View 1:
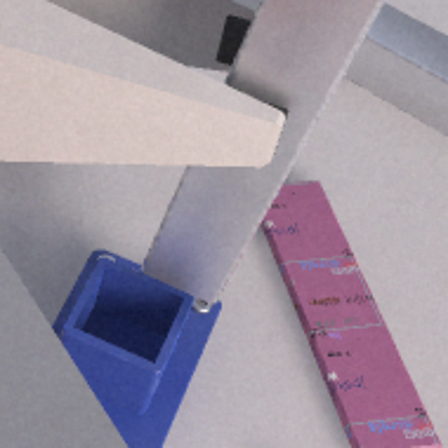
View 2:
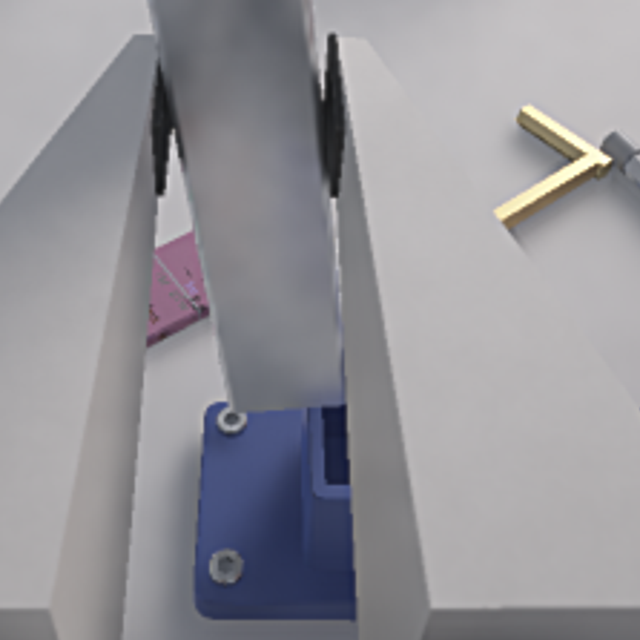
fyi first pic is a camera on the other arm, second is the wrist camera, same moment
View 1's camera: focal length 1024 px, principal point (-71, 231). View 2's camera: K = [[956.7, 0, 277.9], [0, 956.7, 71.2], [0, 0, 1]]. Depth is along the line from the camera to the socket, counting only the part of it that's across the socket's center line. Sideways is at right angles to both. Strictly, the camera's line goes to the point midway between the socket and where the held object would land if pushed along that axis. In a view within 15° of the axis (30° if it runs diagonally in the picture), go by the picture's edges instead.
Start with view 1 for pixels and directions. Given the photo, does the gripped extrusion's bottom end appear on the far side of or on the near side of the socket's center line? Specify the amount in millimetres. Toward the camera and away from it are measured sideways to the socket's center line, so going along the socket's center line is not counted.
far side, 16.0 mm
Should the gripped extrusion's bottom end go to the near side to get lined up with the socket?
yes
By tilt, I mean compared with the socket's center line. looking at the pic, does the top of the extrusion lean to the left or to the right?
right
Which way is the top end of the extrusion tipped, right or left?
It's tipped right.
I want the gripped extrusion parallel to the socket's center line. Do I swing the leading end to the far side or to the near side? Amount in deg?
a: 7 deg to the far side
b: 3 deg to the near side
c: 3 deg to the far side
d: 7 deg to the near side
a
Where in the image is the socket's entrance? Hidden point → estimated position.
(129, 312)
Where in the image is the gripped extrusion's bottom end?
(188, 262)
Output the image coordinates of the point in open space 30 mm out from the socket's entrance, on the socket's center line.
(152, 242)
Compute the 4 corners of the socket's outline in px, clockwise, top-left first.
(105, 264), (184, 297), (154, 363), (72, 327)
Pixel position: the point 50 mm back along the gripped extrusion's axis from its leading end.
(262, 114)
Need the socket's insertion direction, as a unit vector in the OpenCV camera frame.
[-0.02, 0.59, 0.80]
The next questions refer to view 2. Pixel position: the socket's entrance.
(385, 426)
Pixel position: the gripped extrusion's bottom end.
(288, 360)
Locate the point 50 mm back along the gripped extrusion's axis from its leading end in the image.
(254, 126)
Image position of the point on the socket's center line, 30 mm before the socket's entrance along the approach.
(405, 309)
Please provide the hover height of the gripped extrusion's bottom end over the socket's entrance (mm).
6.6 mm
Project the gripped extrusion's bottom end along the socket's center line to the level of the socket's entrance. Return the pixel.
(286, 383)
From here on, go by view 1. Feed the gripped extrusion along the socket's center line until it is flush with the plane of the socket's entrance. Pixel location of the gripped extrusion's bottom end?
(182, 276)
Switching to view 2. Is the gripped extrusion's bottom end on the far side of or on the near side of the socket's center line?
far side
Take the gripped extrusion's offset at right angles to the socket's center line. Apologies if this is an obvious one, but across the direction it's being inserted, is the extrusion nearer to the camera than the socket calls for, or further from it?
further
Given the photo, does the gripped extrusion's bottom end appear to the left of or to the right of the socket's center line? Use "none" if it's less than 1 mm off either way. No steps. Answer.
left
